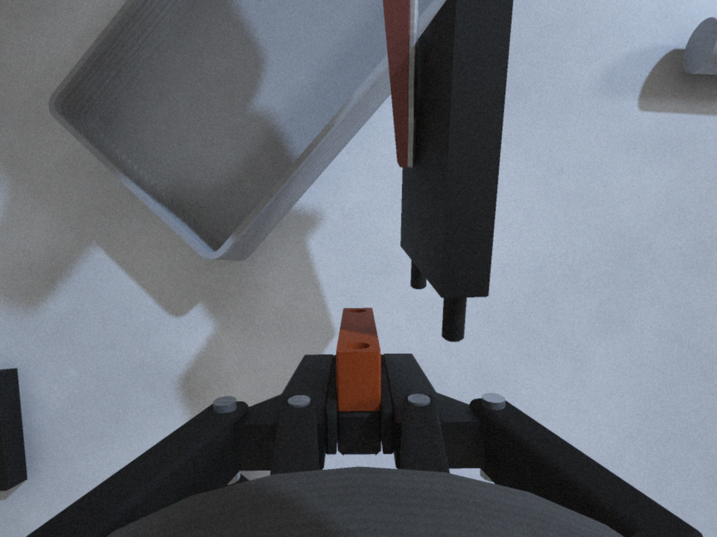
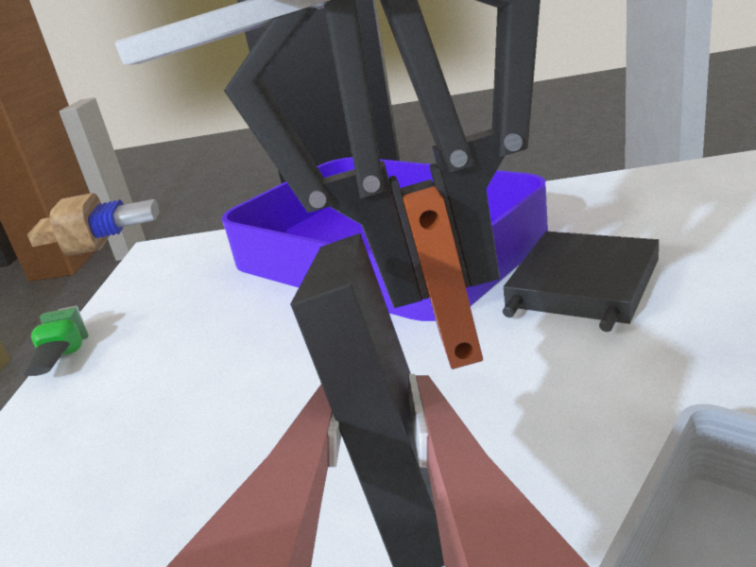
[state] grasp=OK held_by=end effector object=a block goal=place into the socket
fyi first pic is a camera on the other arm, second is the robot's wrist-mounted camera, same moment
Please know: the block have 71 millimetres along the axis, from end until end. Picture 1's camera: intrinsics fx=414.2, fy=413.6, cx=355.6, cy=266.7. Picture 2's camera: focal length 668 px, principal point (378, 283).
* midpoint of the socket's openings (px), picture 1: (358, 325)
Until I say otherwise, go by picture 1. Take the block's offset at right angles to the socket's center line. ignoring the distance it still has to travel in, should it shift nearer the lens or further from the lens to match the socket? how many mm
nearer the lens, 5.0 mm
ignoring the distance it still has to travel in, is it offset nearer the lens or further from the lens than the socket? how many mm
further from the lens, 5.0 mm
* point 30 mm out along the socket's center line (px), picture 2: (467, 335)
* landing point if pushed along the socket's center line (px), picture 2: (375, 318)
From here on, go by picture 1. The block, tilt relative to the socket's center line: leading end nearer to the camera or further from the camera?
further
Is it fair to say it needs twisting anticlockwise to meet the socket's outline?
No
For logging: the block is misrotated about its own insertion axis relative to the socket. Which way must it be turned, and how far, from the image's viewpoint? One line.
clockwise 3 degrees
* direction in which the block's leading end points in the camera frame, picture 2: [0.00, -0.21, 0.98]
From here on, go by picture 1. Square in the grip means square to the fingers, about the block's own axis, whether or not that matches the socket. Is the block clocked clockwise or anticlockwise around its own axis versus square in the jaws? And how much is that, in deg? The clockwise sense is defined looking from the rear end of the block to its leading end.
19° anticlockwise
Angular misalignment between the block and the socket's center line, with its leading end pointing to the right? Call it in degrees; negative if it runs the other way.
-1
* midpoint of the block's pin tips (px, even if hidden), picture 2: (376, 324)
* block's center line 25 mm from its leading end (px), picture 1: (436, 220)
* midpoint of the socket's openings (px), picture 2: (447, 287)
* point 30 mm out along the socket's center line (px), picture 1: (356, 215)
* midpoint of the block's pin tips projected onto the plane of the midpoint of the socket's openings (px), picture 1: (432, 321)
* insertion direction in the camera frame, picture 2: [-0.06, -0.36, 0.93]
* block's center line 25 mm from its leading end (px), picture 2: (376, 353)
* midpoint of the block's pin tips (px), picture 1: (432, 308)
